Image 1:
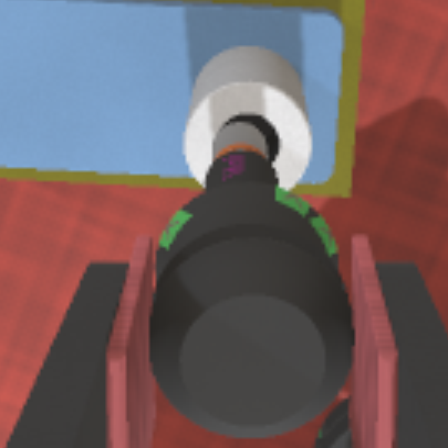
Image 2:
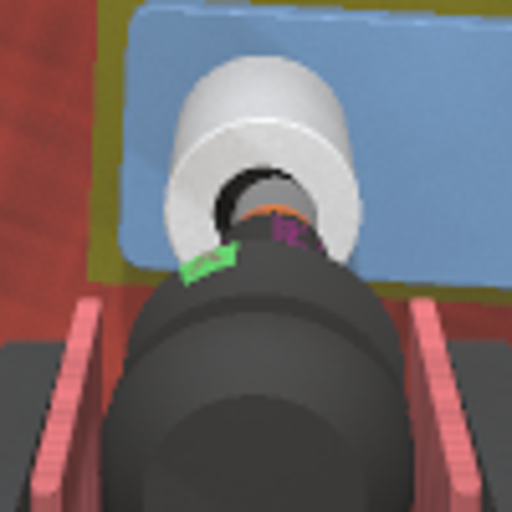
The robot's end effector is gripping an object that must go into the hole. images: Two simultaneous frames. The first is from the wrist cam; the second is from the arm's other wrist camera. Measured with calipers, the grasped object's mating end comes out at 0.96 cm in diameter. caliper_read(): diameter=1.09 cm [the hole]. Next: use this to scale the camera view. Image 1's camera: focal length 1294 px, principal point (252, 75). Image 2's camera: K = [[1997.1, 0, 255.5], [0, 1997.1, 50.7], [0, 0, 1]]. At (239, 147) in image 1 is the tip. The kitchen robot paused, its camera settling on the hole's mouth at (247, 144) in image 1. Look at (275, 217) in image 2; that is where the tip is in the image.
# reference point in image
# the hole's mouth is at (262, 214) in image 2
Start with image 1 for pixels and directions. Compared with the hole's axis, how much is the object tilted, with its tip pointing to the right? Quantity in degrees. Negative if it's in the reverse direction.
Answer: -1.7
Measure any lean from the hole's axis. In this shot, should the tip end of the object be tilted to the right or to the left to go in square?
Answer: It should be tilted to the right.
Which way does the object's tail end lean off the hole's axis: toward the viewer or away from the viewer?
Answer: Away
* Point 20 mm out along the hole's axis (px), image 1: (247, 176)
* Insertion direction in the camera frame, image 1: [0.00, -0.21, 0.98]
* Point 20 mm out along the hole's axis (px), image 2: (263, 270)
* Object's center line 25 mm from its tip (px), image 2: (271, 281)
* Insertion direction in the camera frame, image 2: [0.00, -0.21, 0.98]
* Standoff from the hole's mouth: 1.8 mm
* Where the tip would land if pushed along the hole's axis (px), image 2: (275, 212)
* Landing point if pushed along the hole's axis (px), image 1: (239, 145)
